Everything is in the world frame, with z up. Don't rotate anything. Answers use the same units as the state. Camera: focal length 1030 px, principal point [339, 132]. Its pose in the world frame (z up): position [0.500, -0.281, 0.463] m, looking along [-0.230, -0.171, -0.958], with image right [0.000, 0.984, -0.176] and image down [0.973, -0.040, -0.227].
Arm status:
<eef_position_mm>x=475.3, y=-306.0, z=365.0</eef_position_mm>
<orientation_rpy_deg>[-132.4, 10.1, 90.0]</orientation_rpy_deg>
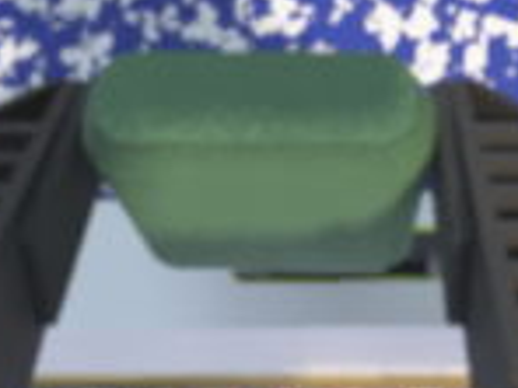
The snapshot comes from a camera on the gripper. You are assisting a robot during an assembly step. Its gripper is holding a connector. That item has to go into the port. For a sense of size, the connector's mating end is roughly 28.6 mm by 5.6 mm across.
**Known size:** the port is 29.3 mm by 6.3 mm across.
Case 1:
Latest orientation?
[-132.4, 10.1, 90.0]

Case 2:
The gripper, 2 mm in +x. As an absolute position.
x=477.3, y=-306.0, z=365.0
